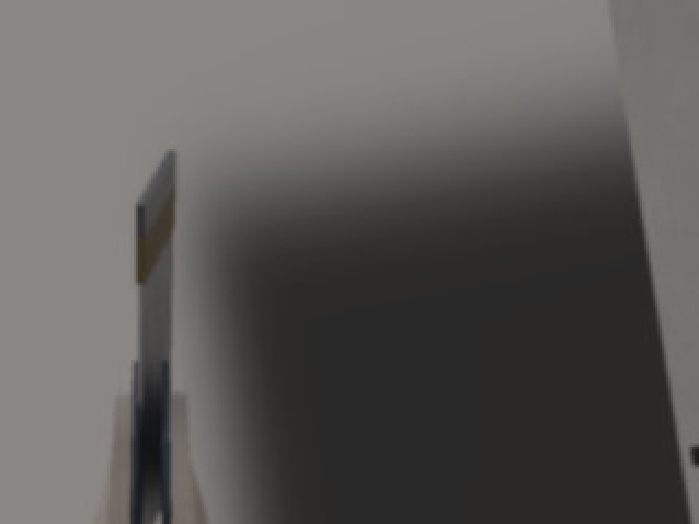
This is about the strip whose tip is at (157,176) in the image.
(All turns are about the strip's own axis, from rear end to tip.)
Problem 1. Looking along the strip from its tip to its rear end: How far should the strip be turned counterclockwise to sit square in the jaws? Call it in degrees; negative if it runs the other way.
14

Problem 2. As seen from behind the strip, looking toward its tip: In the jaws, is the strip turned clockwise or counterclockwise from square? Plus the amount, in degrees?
Counterclockwise, 14°

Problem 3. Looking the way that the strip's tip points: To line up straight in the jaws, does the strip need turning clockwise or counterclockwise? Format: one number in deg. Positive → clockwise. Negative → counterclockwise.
14

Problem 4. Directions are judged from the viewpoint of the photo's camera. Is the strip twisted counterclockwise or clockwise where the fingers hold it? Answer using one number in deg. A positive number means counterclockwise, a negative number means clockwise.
-14
